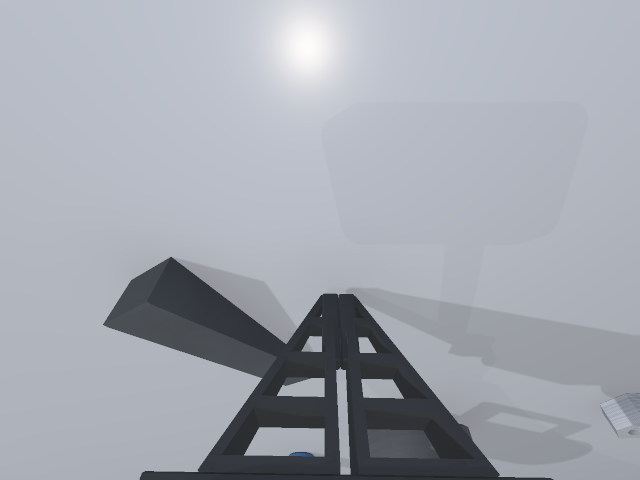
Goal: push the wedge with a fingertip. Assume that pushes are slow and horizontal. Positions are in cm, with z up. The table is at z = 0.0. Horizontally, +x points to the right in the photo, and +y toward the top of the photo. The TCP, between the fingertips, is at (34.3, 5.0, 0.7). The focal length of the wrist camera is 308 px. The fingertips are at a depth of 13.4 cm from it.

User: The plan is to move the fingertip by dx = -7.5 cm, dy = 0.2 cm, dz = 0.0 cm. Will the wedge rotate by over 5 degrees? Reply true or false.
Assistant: true
